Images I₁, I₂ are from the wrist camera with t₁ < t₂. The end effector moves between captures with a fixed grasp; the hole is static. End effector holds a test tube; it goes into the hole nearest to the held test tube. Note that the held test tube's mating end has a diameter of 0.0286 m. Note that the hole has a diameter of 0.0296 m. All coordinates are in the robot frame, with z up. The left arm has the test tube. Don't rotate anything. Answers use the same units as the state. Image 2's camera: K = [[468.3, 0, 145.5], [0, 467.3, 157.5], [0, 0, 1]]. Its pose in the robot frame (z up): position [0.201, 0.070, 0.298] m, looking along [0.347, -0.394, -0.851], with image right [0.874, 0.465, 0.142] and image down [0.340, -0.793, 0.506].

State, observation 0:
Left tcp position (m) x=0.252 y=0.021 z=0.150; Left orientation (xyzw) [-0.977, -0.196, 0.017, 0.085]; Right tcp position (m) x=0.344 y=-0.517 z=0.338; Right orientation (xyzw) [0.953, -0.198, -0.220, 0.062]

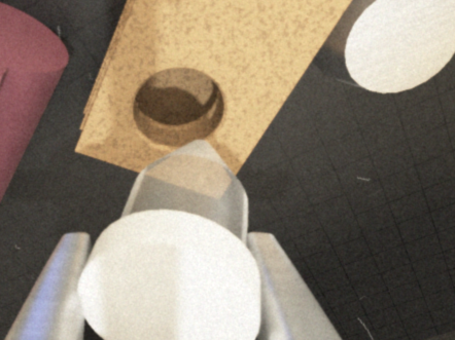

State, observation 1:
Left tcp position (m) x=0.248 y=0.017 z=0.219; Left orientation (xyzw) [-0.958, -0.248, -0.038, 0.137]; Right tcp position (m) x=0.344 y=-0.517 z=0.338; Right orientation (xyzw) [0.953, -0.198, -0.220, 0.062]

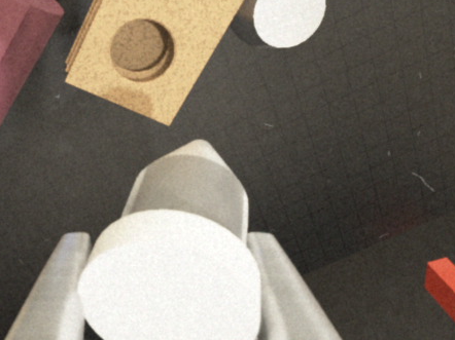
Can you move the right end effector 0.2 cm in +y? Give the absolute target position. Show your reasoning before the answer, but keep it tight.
Now at x=0.344 y=-0.517 z=0.338
Move by x=0.000 y=0.002 z=0.000
x: 0.344 + 0.000 = 0.344
y: -0.517 + 0.002 = -0.515
z: 0.338 + 0.000 = 0.338
So: x=0.344 y=-0.515 z=0.338
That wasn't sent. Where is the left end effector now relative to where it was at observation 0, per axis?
x=-0.004 y=-0.004 z=0.069
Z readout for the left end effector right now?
0.219 m
